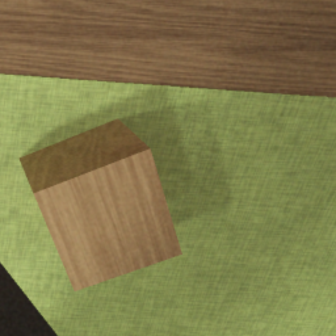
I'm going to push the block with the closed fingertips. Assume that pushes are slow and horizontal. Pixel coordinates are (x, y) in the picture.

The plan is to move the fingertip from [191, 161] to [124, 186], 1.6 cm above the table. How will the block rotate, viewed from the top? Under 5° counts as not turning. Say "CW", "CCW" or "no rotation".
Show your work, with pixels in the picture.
In the picture, it goes mostly left.
The center of mass is at [96, 203]. Projected to the push's height, it's at [93, 198].
The push's line passes through the center of mass.
Pushing left, through the center of mass, slides it with almost no turn.
Answer: no rotation
